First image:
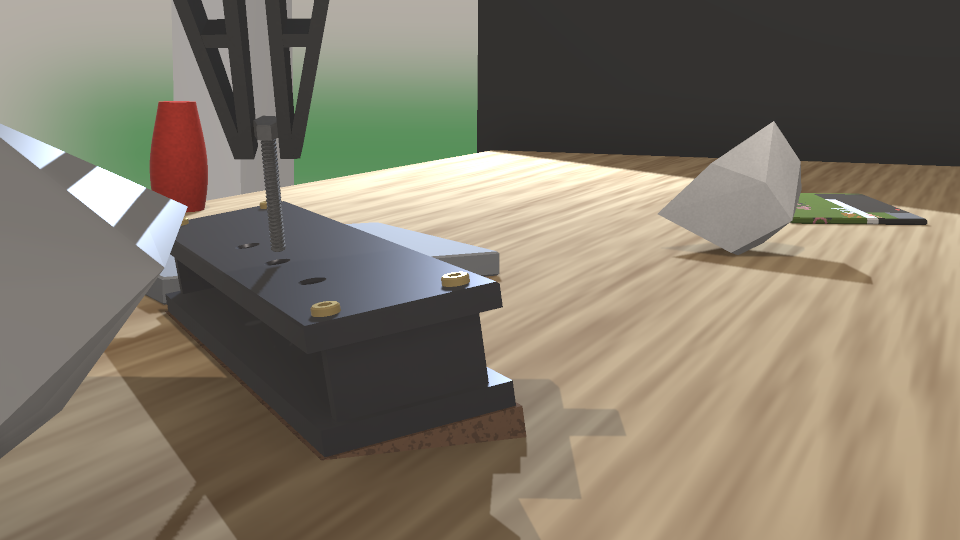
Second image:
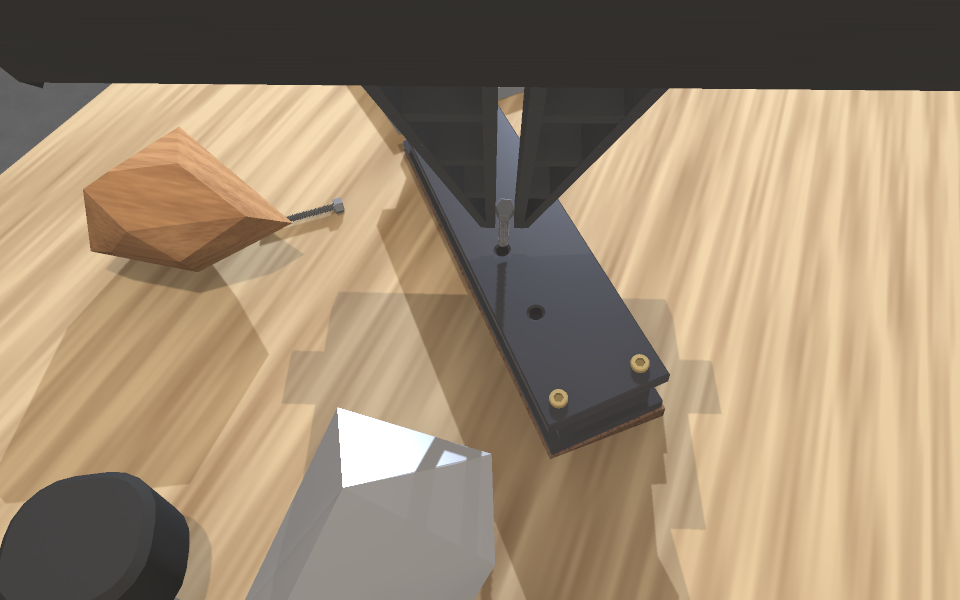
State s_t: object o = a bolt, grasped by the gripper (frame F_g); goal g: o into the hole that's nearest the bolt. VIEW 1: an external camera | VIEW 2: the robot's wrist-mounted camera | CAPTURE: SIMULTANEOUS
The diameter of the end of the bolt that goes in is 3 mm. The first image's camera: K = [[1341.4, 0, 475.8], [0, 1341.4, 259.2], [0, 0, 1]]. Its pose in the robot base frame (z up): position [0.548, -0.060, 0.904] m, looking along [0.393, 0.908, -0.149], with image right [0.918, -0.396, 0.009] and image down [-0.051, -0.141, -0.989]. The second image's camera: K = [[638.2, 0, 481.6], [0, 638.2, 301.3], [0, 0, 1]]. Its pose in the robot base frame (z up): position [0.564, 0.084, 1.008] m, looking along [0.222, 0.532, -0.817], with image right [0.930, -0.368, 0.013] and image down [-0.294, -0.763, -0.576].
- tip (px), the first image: [278, 248]
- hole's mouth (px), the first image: [277, 262]
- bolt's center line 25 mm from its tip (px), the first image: [267, 132]
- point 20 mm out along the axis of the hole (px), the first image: [260, 161]
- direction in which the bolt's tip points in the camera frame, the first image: [0.01, 0.86, 0.51]
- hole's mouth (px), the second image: [502, 249]
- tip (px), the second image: [503, 242]
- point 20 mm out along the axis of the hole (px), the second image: [494, 205]
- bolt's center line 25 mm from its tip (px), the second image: [504, 210]
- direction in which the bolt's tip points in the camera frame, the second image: [0.01, 0.23, 0.97]
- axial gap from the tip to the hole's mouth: 2 mm
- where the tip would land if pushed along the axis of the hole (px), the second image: [503, 247]
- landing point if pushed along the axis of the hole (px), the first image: [280, 260]

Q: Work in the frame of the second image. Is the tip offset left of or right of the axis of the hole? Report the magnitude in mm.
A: right, 1 mm

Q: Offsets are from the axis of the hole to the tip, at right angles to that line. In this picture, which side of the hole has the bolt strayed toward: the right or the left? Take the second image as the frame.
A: It has strayed toward the right.

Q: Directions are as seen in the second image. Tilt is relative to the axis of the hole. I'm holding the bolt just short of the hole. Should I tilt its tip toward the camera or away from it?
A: Toward the camera.

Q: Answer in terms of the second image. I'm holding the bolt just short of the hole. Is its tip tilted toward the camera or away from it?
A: Away from the camera.
